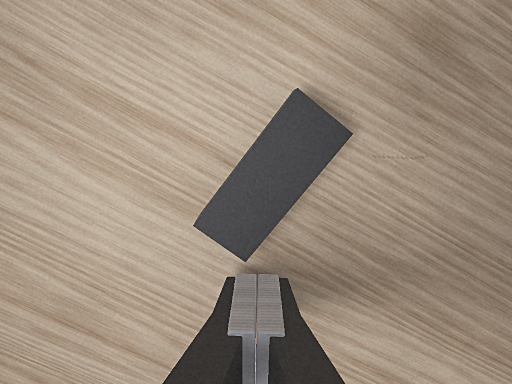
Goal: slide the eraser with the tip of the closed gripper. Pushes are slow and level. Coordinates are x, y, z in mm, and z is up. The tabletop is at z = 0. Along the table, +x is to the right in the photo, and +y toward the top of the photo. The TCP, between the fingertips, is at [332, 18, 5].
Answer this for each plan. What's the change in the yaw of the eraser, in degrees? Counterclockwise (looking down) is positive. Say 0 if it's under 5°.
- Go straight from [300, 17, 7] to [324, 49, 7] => 0
